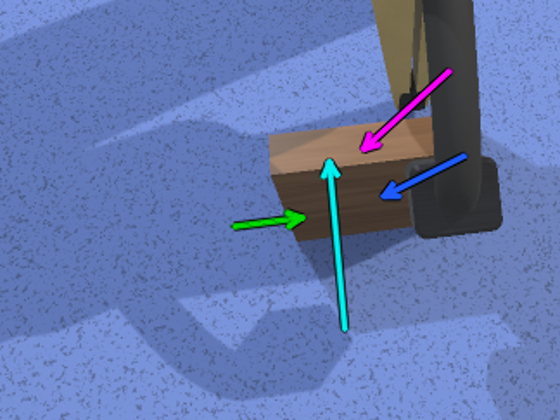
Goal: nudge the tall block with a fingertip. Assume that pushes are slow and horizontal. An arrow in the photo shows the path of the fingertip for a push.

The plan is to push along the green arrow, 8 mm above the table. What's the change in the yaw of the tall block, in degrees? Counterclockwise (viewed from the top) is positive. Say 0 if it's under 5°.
0
